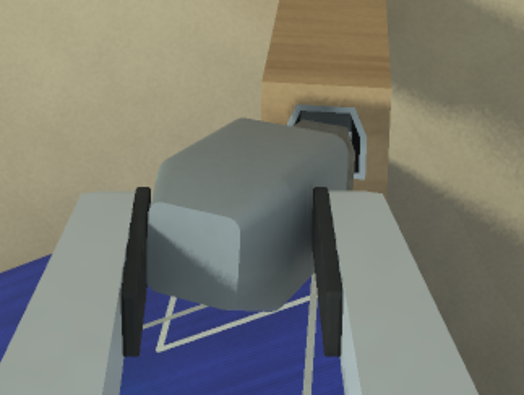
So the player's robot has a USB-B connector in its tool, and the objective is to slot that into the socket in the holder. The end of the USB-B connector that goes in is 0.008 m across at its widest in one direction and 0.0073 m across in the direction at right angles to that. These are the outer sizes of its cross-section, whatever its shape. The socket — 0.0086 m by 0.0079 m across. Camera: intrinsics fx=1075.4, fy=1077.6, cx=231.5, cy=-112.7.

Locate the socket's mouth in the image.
(324, 141)
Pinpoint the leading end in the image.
(323, 153)
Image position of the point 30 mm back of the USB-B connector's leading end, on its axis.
(215, 237)
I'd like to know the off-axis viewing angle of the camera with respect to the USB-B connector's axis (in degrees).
25 deg
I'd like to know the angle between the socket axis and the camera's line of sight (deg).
27 deg
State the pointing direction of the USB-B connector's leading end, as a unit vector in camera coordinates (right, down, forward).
[0.42, -0.04, 0.91]
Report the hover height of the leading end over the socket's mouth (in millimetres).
3.4 mm
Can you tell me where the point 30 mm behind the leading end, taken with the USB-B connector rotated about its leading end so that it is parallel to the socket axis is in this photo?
(312, 308)
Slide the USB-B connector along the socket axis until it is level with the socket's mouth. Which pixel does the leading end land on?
(324, 139)
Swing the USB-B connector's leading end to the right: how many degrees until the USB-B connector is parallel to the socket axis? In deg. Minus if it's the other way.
-19
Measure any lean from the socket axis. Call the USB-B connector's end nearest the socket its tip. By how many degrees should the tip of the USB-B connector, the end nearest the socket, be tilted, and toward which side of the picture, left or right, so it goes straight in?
19° to the left
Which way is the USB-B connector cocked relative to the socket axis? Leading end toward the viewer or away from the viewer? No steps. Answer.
away
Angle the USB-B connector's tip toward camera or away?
toward
